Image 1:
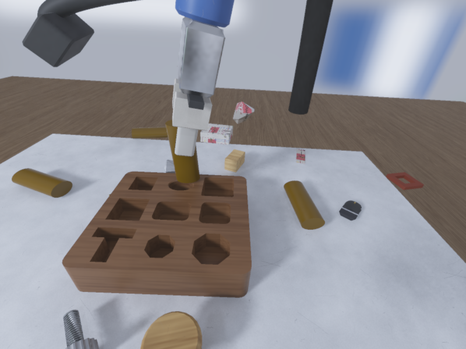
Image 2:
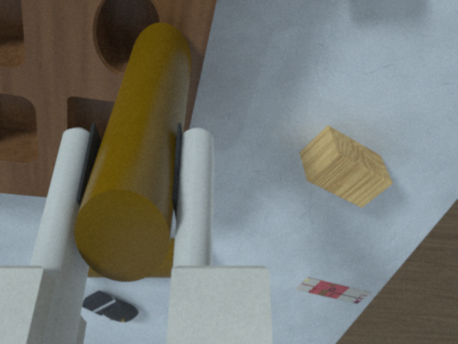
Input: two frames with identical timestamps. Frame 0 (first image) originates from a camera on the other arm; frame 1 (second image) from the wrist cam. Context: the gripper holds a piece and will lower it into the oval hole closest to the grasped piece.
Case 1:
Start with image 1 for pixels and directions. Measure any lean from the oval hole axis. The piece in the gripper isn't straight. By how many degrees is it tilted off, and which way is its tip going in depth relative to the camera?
4°, tip away from the camera
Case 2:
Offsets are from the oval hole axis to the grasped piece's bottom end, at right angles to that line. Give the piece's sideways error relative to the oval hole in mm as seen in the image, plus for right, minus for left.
+9 mm
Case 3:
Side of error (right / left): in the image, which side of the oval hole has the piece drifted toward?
Right
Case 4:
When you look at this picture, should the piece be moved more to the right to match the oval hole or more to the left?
left
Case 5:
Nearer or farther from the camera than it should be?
farther
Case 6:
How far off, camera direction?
9 mm too far from the camera.
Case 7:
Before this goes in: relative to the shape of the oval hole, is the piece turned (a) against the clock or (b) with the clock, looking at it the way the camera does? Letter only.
a
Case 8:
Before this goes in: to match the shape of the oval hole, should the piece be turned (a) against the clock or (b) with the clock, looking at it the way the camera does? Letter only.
b
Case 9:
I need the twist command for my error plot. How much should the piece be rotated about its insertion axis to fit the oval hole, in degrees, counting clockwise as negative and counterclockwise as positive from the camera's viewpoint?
-3°
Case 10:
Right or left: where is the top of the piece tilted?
left
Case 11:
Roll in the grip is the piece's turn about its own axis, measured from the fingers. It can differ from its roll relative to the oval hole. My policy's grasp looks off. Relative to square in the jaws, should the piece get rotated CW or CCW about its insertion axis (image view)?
CCW
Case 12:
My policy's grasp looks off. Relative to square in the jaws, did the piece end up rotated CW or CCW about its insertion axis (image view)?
CW
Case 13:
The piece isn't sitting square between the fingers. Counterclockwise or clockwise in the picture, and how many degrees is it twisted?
Clockwise, 10°
